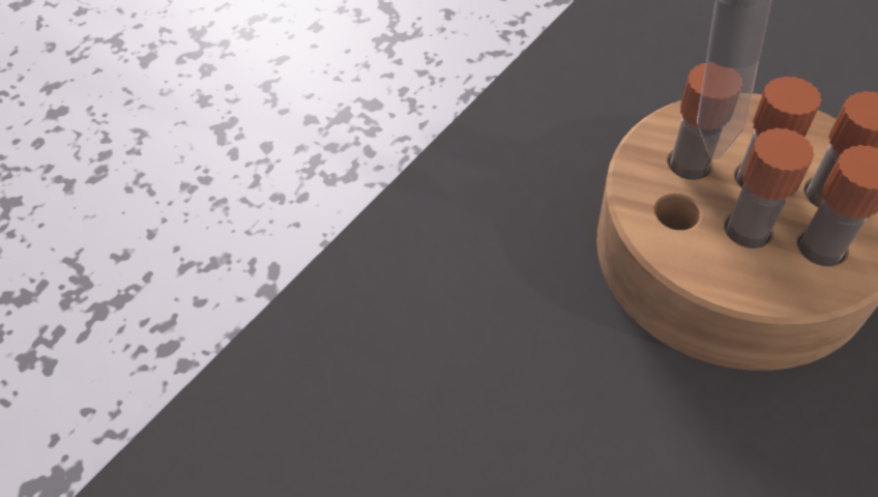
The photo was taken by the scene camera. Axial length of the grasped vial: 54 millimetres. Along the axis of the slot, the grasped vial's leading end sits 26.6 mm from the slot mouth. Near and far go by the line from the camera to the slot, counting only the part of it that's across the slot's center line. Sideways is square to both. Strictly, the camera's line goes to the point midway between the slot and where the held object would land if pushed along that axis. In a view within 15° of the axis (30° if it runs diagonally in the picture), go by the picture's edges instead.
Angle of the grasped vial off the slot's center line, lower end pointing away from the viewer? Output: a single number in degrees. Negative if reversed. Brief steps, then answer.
Lower end at [714, 156]
30 mm back along its center line: [736, 40]
If it were straight, that would be at [748, 56]
The difference has a component of 14.8 px away from the viewer
At about 3.25 px/mm, that's 14.8 / 3.25 = 4.6 mm
Its rear end leans asin(4.6 / 30) = 9° that way, so its lower end points toward the viewer
Answer: -9

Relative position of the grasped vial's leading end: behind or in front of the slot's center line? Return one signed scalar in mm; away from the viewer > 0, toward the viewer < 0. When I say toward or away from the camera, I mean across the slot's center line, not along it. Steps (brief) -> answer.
Lower end at [714, 156], slot at [678, 211]
Gap along the axis ≈ 26.6 mm
Pushed straight in, it lands at [691, 224]
Its miss has a component of 8.7 px toward the viewer
Scale that way ≈ 2.97 px/mm
Offset = 8.7 / 2.97 = 2.9 mm
Answer: -2.9

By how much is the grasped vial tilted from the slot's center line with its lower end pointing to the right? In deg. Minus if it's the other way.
6

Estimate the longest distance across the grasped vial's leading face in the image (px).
12 px

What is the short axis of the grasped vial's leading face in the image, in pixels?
7 px

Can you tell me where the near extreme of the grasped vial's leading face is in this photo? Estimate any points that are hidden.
[713, 159]

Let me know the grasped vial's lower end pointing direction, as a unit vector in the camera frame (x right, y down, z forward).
[0.10, 0.71, 0.69]

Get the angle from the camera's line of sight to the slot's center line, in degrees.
40 degrees
